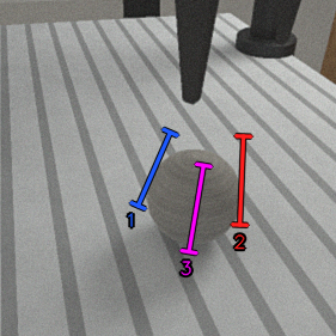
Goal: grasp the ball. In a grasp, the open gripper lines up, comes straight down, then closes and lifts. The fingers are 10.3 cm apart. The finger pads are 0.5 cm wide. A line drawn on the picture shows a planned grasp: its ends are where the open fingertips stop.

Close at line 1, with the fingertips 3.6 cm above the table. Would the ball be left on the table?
Yes
